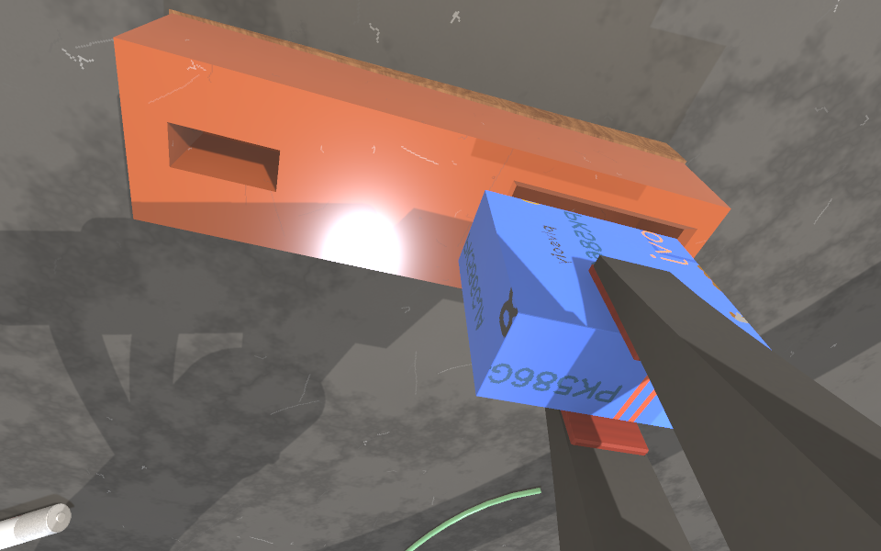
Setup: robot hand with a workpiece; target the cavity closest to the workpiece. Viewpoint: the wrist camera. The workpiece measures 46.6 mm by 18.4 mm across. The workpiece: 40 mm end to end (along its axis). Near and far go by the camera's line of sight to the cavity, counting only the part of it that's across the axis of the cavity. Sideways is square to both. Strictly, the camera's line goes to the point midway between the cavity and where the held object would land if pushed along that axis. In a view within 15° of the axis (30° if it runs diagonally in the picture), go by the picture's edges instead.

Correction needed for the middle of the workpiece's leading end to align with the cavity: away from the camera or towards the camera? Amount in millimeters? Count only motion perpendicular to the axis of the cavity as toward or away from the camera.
Away, 19 mm
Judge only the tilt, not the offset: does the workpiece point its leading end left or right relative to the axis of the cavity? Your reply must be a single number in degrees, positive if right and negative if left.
-1.3
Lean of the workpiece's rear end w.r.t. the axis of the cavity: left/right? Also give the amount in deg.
Right, 1.3°
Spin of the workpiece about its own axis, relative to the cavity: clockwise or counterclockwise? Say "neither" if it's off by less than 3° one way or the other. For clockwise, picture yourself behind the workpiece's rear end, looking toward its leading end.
neither
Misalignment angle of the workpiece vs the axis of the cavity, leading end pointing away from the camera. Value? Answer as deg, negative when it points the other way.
1.2
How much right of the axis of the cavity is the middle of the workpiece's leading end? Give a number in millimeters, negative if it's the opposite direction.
-5
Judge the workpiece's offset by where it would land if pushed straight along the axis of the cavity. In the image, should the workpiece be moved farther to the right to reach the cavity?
Yes
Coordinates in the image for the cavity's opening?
(585, 246)
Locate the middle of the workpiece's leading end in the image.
(566, 249)
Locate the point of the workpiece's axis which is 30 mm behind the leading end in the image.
(610, 340)
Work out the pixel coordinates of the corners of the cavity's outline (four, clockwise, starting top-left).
(517, 189), (687, 233), (643, 294), (487, 259)
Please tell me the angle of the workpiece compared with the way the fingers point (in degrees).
0.0°
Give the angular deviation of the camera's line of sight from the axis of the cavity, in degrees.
38.6°
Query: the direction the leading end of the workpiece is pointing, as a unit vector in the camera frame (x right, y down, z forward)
[-0.04, -0.59, 0.81]
